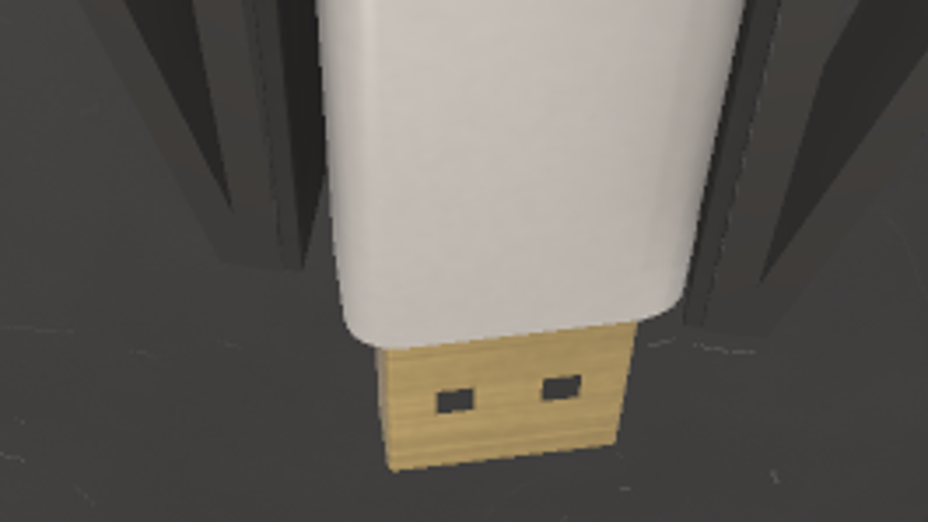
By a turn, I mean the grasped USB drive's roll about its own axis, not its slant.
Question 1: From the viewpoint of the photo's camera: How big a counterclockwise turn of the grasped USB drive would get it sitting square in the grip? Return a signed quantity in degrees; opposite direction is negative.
-17
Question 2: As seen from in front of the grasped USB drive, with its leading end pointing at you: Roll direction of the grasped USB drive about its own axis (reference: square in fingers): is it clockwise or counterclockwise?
clockwise
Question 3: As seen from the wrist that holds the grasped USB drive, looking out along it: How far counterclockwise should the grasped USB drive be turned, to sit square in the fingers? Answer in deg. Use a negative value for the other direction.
-17
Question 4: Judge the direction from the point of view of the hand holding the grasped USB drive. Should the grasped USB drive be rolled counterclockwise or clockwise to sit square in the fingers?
clockwise
